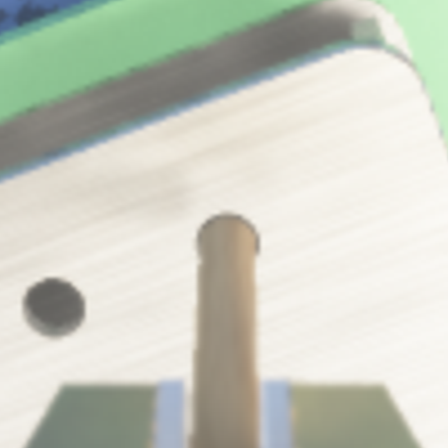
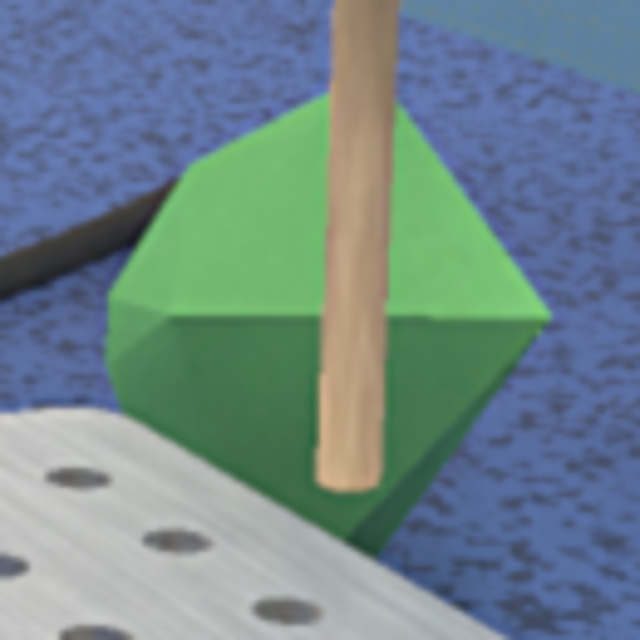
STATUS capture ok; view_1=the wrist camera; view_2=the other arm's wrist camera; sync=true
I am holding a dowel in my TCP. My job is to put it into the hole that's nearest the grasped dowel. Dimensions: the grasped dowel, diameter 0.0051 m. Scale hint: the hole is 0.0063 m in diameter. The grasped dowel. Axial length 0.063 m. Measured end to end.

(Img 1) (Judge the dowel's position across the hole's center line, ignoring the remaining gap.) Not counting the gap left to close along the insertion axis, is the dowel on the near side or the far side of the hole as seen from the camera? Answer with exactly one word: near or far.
near
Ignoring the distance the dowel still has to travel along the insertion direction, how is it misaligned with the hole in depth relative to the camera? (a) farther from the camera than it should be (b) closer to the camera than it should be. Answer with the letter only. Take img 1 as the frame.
b
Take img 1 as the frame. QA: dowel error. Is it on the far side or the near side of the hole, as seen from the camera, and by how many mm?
Near side, 4.0 mm
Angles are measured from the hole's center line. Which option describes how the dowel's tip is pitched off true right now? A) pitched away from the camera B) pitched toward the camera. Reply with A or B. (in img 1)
B
